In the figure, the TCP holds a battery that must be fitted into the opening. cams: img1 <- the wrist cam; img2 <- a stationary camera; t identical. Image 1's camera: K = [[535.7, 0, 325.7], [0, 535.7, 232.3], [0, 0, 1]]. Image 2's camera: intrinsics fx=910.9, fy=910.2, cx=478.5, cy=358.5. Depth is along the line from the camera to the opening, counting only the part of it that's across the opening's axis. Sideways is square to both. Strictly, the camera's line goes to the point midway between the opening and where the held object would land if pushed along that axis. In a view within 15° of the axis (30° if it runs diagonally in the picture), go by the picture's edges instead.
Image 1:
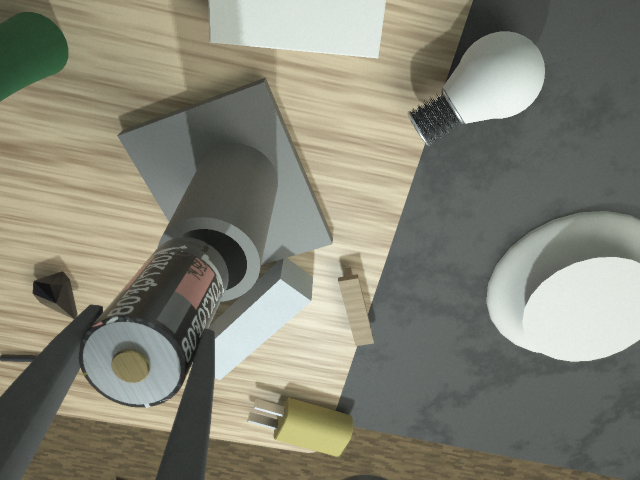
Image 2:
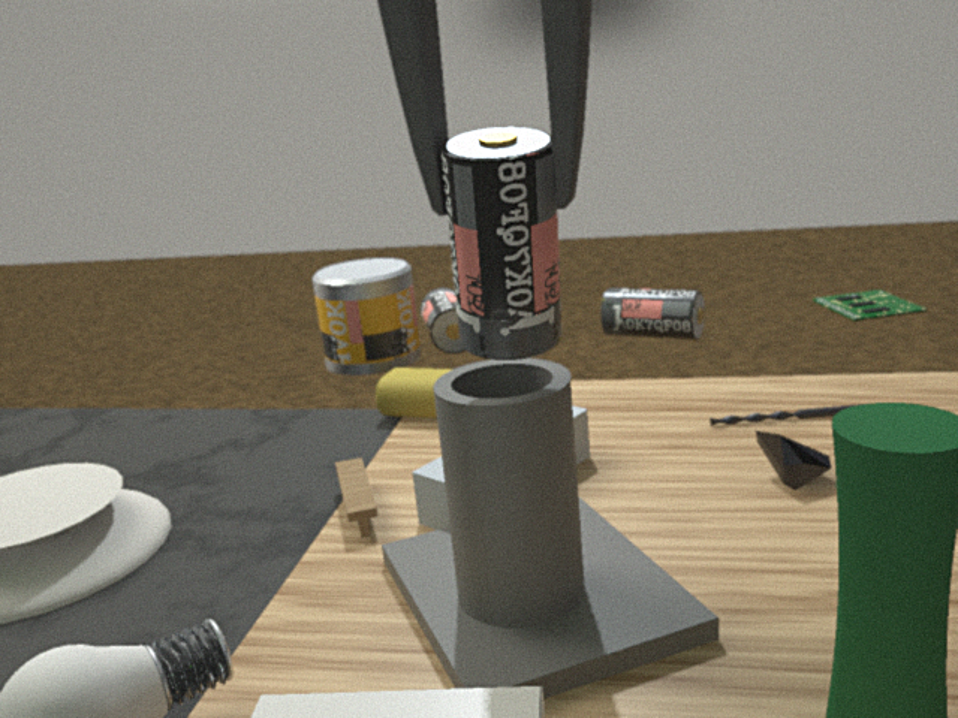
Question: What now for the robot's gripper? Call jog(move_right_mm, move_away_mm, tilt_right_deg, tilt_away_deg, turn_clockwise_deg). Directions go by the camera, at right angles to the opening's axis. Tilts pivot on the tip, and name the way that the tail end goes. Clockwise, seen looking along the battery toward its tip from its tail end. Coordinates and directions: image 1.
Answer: jog(4.6, 2.5, 5, 9, 0)
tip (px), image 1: (189, 273)
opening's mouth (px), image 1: (208, 261)
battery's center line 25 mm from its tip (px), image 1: (164, 312)
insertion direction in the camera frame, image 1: [0.02, -0.53, 0.85]
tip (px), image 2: (510, 336)
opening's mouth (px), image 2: (501, 380)
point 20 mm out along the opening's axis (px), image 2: (495, 306)
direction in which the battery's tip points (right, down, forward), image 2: [0.07, 0.87, 0.48]
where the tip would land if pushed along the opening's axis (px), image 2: (514, 384)
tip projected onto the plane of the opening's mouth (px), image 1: (198, 251)

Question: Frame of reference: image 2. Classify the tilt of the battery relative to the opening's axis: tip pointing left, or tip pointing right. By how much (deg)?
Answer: 1 deg left

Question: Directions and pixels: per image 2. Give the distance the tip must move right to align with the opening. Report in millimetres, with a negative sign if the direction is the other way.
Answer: -3.3

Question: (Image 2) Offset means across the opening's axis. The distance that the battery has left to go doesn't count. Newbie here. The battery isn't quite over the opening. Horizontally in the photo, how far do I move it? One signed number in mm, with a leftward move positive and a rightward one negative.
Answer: +3.3 mm

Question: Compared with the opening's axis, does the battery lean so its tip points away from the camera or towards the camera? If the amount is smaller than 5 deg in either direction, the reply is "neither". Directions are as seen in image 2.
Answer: away
